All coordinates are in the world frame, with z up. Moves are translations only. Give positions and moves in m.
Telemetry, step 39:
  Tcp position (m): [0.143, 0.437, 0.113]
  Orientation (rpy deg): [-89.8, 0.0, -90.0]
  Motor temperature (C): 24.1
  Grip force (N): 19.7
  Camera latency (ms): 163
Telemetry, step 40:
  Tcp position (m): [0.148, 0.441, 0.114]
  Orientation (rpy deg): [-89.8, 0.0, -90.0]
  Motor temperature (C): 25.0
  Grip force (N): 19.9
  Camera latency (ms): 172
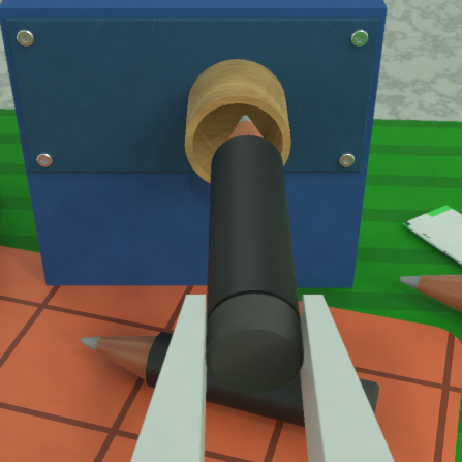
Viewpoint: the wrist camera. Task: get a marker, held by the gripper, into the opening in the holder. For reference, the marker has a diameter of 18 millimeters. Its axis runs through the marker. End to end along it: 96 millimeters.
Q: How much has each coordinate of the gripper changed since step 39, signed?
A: [0.005, 0.004, 0.001]
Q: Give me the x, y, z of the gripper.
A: [0.148, 0.441, 0.114]
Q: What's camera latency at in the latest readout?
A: 172 ms
